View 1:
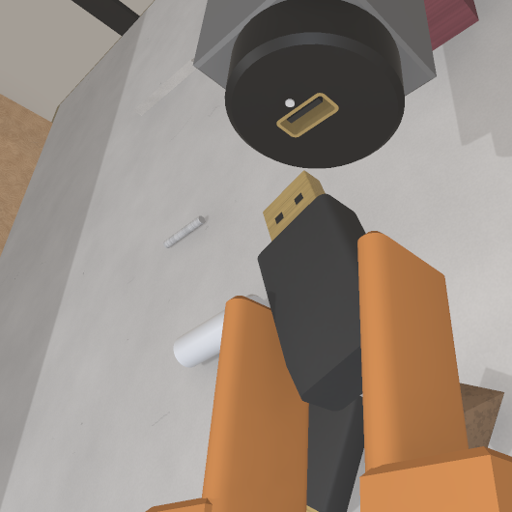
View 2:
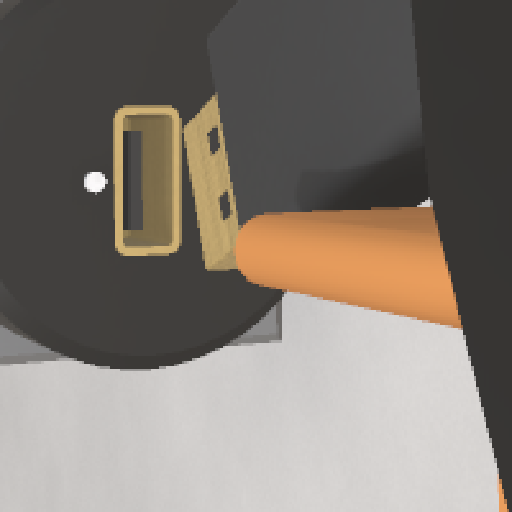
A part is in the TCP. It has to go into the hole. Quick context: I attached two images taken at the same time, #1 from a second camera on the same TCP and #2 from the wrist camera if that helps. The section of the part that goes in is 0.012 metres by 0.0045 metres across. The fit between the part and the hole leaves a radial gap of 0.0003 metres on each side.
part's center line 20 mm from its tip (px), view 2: (326, 98)
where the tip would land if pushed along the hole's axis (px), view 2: (117, 187)
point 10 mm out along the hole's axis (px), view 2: (187, 183)
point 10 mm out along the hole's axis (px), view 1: (306, 149)
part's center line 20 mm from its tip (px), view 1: (317, 265)
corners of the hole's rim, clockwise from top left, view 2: (122, 114), (172, 114), (173, 245), (122, 247)
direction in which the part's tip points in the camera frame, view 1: [-0.28, -0.61, 0.74]
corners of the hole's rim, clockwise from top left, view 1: (279, 123), (320, 94), (336, 108), (295, 135)

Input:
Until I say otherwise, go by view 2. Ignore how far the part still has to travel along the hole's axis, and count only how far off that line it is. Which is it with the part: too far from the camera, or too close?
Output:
Too close to the camera, 3.0 mm.

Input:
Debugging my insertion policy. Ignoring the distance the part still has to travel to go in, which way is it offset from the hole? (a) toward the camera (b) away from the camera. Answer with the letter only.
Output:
a
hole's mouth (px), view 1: (307, 116)
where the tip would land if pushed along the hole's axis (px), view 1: (295, 109)
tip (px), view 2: (219, 197)
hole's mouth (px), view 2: (147, 180)

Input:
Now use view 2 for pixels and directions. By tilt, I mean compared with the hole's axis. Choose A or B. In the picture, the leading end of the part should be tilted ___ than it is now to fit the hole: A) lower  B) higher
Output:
B
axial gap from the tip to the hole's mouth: 24.0 mm
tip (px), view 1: (290, 196)
